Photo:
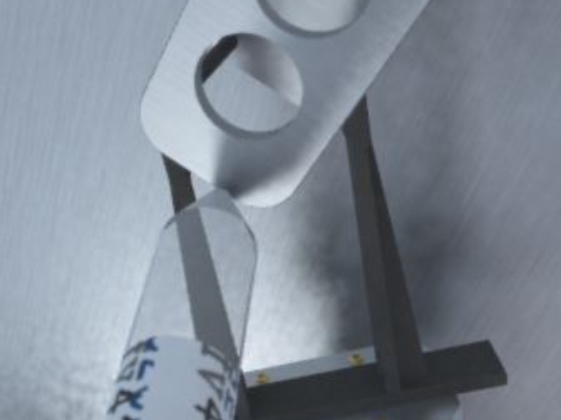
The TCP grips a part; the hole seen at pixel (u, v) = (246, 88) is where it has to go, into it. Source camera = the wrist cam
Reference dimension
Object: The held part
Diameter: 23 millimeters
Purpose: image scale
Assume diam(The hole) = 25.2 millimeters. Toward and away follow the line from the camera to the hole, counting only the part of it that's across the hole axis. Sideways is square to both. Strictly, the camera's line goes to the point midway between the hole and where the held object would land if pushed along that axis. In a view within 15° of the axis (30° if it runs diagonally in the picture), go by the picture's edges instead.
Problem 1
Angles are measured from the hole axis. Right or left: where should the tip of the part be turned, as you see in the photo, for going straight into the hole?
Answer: right
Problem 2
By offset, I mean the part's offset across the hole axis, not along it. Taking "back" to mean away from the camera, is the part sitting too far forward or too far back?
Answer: too far back
